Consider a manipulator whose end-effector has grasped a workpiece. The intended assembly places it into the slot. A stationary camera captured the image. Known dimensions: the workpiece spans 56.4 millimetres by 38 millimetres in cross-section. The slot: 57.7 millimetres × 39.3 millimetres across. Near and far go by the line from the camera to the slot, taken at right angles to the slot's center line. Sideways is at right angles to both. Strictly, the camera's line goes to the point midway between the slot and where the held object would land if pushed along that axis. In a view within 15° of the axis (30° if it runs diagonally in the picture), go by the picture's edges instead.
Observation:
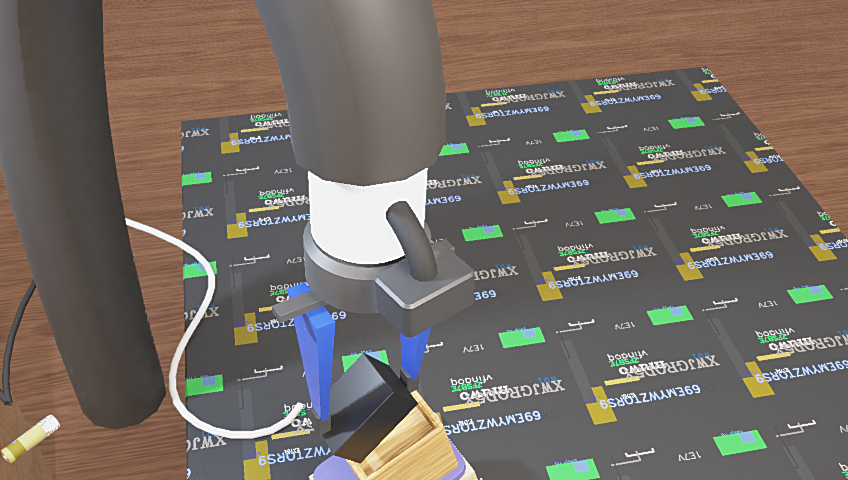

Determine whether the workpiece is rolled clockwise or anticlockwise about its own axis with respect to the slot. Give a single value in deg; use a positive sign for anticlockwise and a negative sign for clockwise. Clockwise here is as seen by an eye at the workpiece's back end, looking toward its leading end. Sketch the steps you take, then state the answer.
Across its leading end, its midline runs from x=347, y=442 to x=403, y=384
Matched to the slot, that would run from x=347, y=442 to x=403, y=384
So it's rolled about 0°
So: 0
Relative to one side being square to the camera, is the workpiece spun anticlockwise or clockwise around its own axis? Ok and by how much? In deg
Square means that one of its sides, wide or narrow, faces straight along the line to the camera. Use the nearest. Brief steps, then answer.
Across its leading end, its midline runs from x=347, y=442 to x=403, y=384
Square to the camera, that would run from x=359, y=452 to x=390, y=375
So it's rolled about 27° clockwise
So: 27 deg clockwise
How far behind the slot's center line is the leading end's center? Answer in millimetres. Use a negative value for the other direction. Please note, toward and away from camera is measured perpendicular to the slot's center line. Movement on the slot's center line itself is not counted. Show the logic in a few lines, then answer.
Leading end at x=375, y=413, slot at x=386, y=430
Gap along the axis ≈ 26.5 mm
Pushed straight in, it lands at x=384, y=431
Its miss has a component of 0.4 px toward the viewer
Scale that way ≈ 1.25 px/mm
Offset = 0.4 / 1.25 = 0.3 mm
So: -0.3
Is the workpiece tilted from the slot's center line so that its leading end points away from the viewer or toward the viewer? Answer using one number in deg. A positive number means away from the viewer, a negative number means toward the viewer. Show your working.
Leading end at x=375, y=413
30 mm back along its center line: x=350, y=403
If it were straight, that would be at x=363, y=391
The difference has a component of 2.6 px toward the viewer
At about 1.3 px/mm, that's 2.6 / 1.3 = 2.0 mm
Its back end leans asin(2.0 / 30) = 4° that way, so its leading end points away from the viewer
So: 4
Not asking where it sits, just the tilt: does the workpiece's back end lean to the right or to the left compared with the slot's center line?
left
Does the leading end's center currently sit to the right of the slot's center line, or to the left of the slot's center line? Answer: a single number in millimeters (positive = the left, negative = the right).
1.9
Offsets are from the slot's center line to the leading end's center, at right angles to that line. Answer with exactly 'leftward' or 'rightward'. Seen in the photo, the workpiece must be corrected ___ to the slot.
rightward
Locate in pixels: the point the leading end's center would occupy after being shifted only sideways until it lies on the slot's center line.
x=377, y=412
